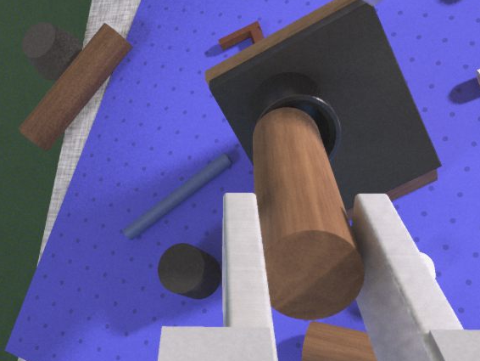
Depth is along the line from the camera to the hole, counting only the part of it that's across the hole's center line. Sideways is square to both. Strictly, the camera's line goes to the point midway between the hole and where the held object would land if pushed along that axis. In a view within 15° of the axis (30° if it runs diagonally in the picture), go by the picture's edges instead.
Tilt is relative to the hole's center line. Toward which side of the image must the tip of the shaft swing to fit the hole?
Left

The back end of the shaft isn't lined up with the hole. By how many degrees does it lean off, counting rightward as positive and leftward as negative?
-2°

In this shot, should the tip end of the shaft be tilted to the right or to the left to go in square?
It should be tilted to the left.

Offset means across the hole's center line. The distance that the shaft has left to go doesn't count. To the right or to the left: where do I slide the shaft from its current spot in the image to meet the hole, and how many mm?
To the right, 4.3 mm

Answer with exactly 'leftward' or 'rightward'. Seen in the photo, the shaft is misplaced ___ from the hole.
leftward
